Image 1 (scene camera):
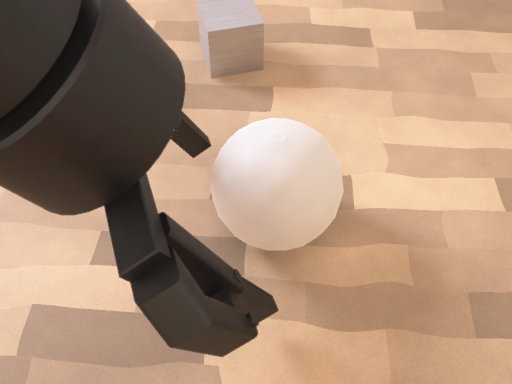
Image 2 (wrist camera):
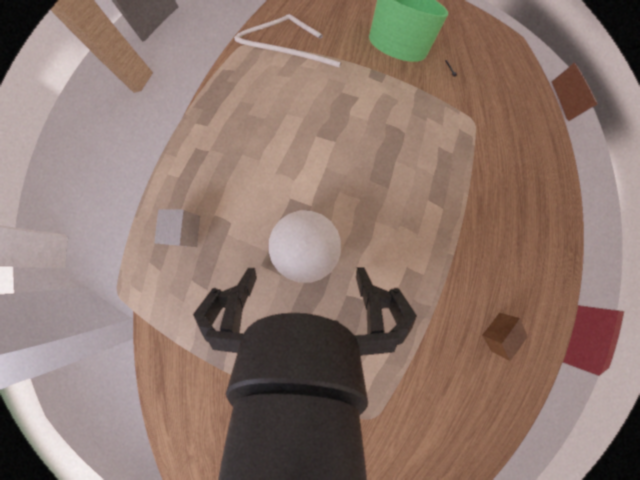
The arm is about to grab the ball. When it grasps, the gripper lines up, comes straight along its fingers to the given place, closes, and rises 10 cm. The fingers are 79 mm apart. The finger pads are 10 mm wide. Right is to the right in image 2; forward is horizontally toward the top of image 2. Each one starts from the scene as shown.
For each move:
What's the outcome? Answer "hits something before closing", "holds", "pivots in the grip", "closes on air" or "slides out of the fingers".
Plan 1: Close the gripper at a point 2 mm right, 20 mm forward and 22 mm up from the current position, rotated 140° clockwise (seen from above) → holds
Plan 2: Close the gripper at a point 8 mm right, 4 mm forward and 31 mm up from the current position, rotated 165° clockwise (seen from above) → slides out of the fingers
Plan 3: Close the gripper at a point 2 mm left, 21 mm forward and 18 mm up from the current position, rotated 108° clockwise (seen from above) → holds
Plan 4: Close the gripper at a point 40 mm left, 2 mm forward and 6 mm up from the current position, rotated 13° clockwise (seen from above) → hits something before closing
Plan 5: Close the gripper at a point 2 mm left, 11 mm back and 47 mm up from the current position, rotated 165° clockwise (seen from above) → closes on air
